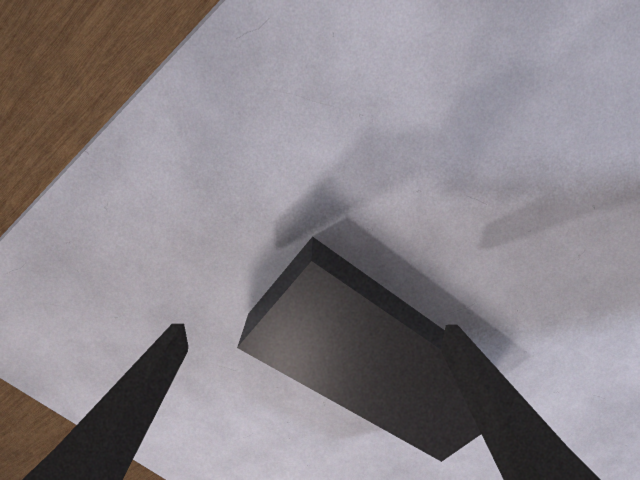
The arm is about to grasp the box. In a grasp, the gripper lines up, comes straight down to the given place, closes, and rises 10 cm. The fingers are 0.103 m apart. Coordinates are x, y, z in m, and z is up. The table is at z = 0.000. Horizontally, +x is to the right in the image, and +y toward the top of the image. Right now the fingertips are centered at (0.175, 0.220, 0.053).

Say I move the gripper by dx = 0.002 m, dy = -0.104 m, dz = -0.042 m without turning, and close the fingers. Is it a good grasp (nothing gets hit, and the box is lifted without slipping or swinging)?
No.

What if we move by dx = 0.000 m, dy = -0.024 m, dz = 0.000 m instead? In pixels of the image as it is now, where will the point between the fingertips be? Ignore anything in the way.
(315, 380)

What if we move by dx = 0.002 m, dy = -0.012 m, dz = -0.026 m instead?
(320, 320)
